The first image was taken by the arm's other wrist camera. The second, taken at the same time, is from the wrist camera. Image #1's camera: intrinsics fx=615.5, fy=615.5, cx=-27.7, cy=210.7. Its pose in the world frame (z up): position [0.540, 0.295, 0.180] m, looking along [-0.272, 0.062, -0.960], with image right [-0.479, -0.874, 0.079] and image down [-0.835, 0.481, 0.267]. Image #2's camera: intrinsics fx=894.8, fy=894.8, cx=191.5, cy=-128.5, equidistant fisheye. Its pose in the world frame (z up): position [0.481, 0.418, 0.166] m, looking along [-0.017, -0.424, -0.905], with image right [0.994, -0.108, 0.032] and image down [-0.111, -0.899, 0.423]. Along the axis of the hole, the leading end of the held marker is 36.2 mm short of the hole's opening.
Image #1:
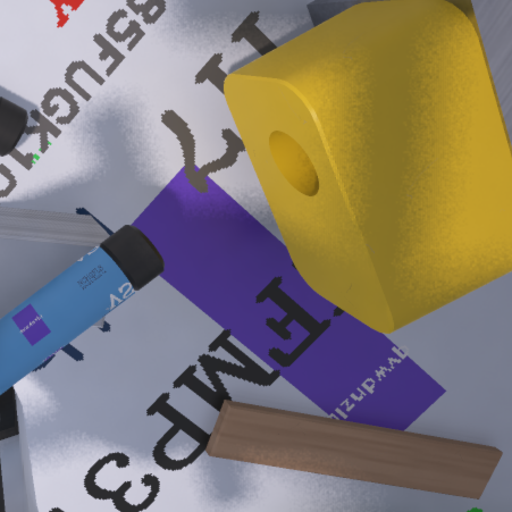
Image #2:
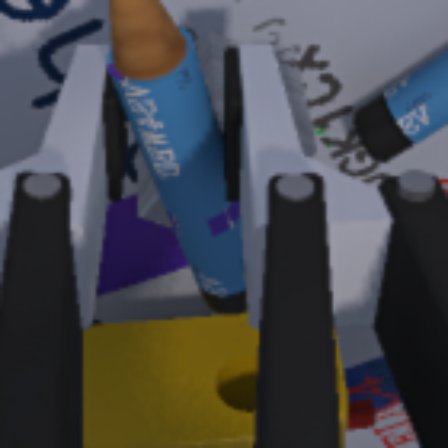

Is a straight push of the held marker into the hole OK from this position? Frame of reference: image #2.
No. Tilt the held marker's rear end 7° right and 6° farther from the camera, pivoting on its leading end. Then push it straight in.
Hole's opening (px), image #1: (293, 163)
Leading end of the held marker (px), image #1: (147, 245)
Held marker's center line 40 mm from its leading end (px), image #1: (4, 353)
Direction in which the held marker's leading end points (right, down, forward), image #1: [0.80, -0.60, 0.01]
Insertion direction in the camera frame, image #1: [0.87, -0.48, -0.06]
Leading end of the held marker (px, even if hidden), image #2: (235, 289)
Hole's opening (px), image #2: (251, 382)
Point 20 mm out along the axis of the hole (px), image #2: (245, 334)
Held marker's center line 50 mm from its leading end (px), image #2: (177, 131)
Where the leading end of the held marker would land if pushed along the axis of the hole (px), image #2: (247, 382)
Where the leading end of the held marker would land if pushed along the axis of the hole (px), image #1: (294, 166)
